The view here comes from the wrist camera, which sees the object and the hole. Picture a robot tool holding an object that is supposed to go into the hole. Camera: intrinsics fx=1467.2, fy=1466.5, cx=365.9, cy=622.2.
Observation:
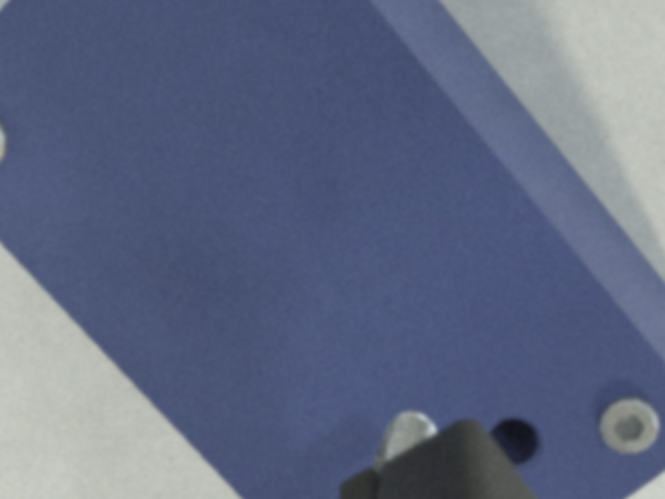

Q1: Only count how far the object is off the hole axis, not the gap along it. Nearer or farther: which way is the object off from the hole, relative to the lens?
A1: Nearer

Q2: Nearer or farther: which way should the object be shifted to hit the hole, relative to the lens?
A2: Farther

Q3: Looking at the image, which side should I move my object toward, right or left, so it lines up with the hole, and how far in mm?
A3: Right, 8 mm
